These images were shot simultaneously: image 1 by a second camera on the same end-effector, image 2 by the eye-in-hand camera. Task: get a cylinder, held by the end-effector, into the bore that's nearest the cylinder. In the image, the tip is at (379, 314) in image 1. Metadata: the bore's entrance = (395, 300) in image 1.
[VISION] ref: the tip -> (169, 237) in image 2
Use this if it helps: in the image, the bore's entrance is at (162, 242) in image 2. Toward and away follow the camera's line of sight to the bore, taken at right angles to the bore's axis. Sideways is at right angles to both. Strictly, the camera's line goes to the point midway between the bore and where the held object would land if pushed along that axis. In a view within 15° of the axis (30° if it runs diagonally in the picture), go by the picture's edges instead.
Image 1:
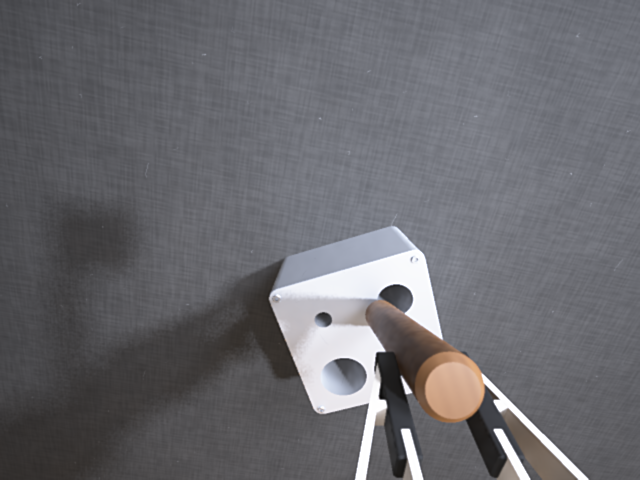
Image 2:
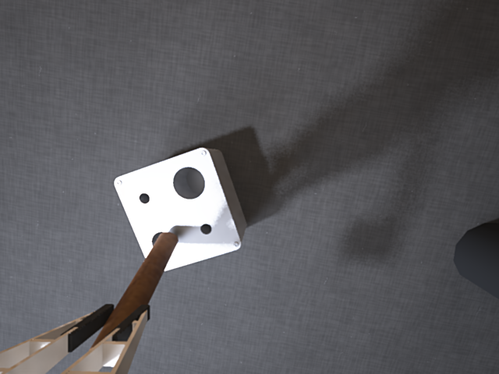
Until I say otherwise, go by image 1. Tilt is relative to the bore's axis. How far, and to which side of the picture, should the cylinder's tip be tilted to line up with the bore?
8° to the right
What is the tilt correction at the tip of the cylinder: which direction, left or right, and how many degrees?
Right, 8°
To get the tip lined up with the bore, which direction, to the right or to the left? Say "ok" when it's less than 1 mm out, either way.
Right
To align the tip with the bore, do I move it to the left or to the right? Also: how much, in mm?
11.7 mm right
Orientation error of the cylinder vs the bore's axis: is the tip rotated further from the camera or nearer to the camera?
Further
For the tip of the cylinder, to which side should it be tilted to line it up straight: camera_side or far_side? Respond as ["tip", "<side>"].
["tip", "camera_side"]
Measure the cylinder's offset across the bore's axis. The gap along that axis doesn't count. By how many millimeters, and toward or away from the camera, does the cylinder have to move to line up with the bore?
2.3 mm toward the camera.
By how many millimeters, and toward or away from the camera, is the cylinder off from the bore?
2.3 mm away from the camera.
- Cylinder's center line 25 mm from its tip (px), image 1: (388, 323)
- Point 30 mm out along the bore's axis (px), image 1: (408, 328)
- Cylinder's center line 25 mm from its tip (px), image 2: (158, 257)
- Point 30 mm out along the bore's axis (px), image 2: (146, 256)
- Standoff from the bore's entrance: 5.2 mm
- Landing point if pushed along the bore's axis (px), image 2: (171, 235)
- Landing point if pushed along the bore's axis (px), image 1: (378, 310)
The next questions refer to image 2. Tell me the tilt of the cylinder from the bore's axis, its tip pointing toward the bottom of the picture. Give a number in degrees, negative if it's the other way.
-16
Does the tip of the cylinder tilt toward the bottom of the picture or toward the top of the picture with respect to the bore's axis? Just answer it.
Up
